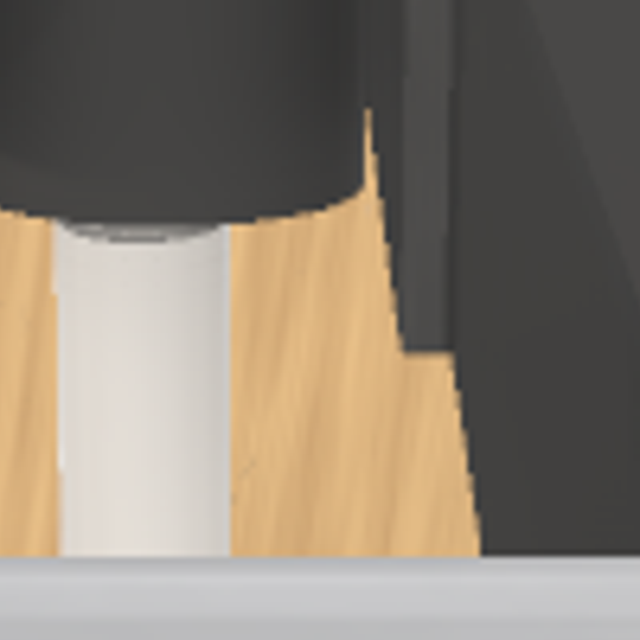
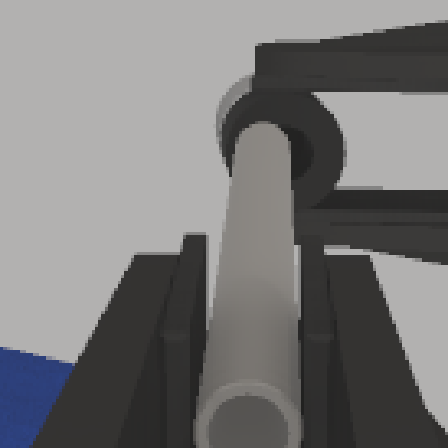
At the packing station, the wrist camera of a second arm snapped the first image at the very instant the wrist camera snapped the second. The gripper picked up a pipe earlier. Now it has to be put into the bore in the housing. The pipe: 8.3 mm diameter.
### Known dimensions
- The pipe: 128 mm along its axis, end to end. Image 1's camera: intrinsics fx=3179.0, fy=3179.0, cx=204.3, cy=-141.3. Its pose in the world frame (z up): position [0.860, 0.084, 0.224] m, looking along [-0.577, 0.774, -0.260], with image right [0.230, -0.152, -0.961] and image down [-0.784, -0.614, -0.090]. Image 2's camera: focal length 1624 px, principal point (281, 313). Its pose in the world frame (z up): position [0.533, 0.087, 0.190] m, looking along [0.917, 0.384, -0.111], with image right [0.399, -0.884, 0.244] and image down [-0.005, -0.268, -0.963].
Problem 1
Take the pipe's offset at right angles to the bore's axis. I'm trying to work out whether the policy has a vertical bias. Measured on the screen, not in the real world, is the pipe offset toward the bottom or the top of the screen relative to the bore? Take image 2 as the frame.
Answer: Top
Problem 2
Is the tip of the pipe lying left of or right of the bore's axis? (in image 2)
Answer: left
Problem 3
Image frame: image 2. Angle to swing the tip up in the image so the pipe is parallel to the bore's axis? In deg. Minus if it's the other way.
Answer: -0.4
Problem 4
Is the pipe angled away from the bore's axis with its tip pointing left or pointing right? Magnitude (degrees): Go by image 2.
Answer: 5.2° right
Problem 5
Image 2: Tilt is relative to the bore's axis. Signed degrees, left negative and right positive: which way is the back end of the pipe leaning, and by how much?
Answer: -5.2°
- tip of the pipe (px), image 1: (141, 214)
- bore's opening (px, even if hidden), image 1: (163, 180)
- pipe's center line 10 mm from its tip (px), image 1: (144, 412)
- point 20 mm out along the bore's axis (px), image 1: (164, 597)
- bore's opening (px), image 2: (285, 153)
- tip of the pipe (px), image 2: (262, 149)
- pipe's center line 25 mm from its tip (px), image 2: (261, 180)
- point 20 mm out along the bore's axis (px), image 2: (299, 176)
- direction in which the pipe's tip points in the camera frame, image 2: [0.00, -0.27, 0.96]
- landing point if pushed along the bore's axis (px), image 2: (261, 147)
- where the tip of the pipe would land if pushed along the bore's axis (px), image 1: (141, 163)
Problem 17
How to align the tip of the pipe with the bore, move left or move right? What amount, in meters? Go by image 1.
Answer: 0.0010 m right
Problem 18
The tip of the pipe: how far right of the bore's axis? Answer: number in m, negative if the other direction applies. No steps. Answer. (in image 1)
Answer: -0.0010
